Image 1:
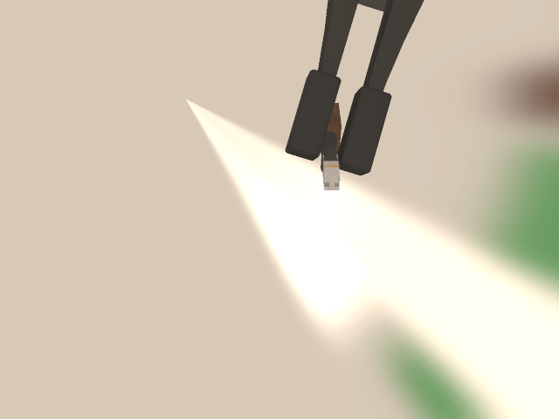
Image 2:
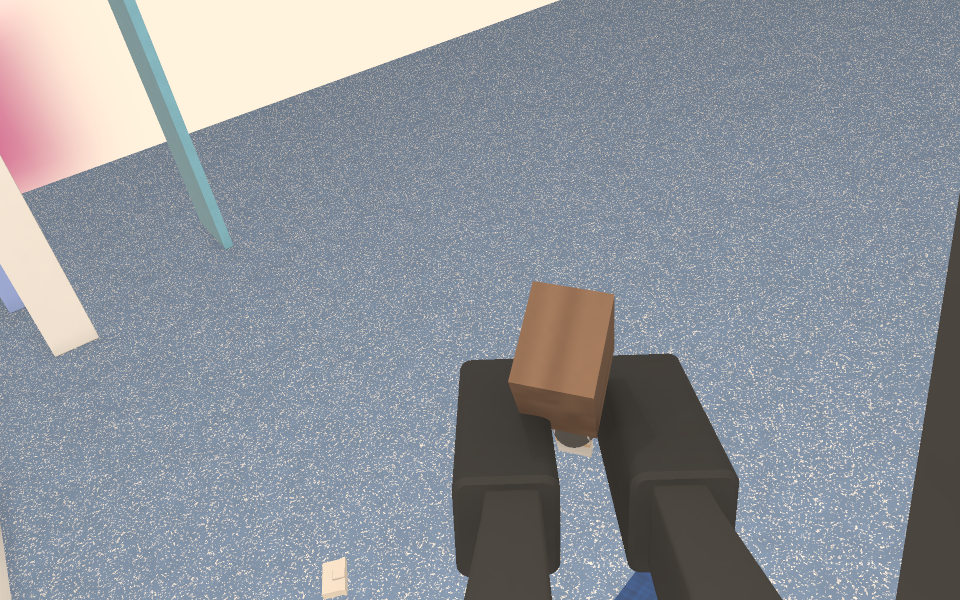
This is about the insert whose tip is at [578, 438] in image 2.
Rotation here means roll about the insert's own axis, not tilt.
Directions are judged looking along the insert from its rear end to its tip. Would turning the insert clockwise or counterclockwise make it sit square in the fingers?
Counterclockwise

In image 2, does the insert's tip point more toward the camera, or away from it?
Away

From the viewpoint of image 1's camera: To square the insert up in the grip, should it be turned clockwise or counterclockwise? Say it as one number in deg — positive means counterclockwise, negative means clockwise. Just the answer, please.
-15

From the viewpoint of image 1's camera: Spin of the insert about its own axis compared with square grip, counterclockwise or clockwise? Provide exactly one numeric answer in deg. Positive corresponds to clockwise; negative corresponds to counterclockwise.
-15

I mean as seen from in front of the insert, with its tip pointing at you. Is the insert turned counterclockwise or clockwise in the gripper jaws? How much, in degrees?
Counterclockwise, 15 degrees
